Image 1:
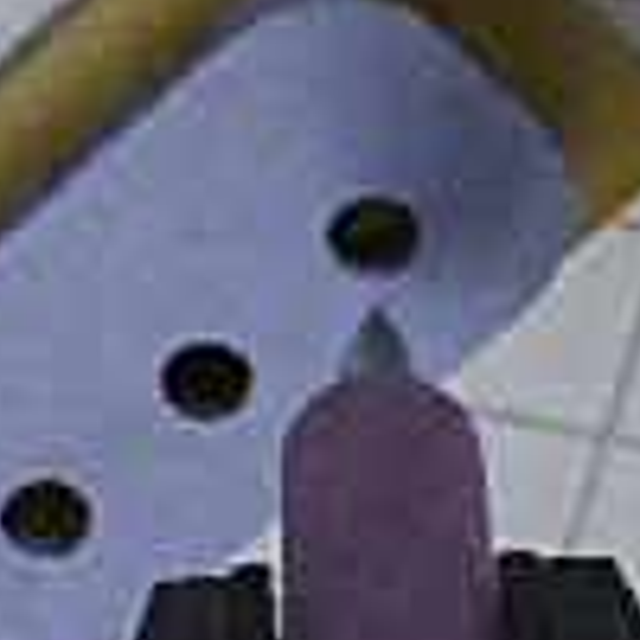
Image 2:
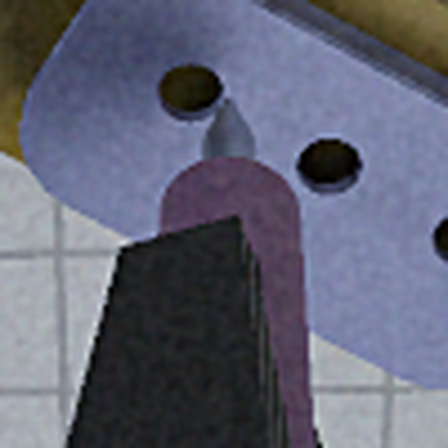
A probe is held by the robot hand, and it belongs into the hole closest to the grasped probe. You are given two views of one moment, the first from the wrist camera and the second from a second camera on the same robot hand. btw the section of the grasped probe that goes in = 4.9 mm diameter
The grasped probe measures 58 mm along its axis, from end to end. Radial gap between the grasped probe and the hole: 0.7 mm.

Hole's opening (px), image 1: (373, 238)
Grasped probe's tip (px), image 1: (376, 309)
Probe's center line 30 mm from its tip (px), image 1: (388, 577)
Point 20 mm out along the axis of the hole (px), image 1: (385, 409)
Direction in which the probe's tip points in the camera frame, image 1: [0.02, -0.29, 0.96]
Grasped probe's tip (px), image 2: (228, 99)
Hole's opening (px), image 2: (190, 93)
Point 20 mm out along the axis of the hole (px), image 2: (196, 214)
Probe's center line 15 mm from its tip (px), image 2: (229, 194)
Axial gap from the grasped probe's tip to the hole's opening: 2.9 mm
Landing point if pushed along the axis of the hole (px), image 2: (227, 83)
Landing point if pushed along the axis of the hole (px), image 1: (374, 286)
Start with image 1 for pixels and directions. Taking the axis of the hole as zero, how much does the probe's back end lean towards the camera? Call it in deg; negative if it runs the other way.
2
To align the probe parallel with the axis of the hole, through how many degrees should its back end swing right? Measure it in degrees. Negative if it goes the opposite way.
1
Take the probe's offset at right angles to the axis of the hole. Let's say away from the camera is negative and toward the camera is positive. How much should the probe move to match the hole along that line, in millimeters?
+3.6 mm
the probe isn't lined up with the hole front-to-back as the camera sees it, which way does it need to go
forward, toward the camera
